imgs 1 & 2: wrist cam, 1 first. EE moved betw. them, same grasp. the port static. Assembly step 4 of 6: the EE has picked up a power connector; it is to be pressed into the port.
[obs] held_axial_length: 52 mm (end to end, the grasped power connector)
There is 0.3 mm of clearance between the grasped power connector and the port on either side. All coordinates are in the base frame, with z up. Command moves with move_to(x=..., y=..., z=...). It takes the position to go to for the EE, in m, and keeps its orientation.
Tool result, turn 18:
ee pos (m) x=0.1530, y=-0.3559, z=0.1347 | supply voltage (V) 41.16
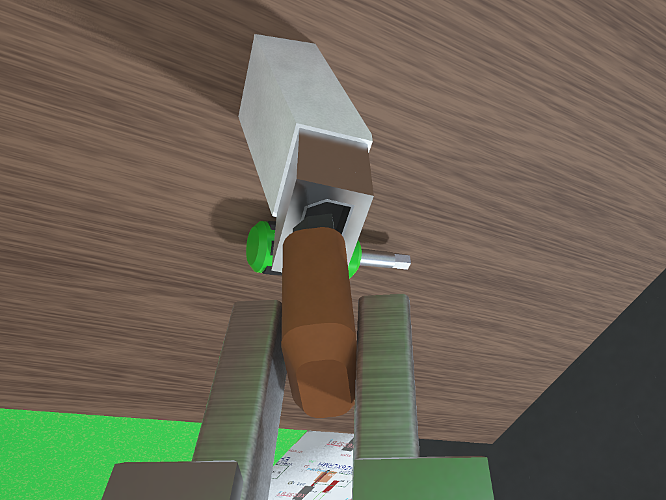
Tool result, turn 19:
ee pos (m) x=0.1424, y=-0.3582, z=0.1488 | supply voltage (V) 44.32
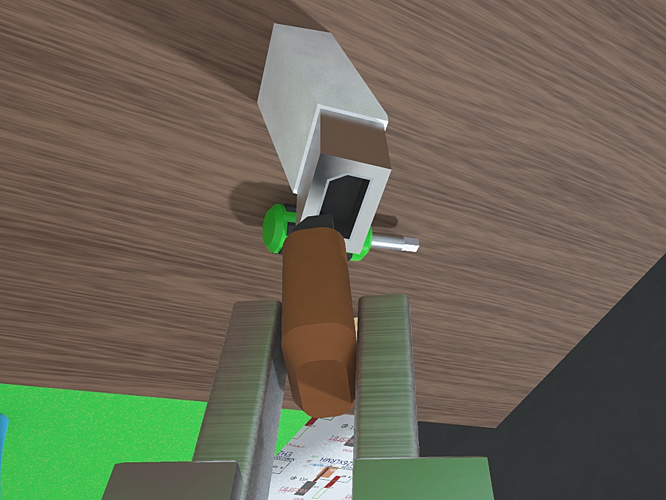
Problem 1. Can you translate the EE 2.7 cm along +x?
move_to(x=0.1694, y=-0.3582, z=0.1488)
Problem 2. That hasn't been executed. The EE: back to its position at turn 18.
move_to(x=0.1530, y=-0.3559, z=0.1347)
